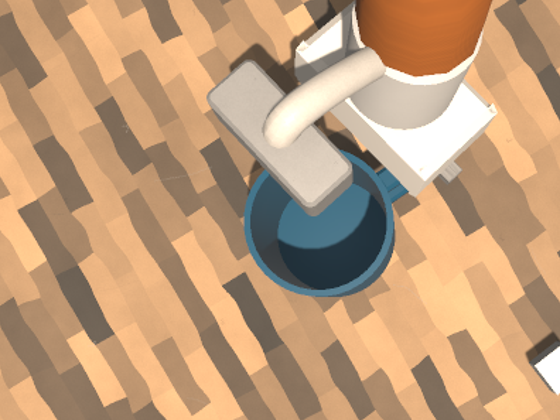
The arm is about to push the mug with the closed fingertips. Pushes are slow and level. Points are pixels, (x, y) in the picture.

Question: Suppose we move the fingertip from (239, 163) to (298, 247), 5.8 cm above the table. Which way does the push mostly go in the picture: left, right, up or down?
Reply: down

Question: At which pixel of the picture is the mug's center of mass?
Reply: (336, 224)

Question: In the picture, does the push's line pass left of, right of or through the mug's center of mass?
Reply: Left of it

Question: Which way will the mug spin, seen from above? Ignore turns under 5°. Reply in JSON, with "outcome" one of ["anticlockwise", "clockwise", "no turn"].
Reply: {"outcome": "anticlockwise"}
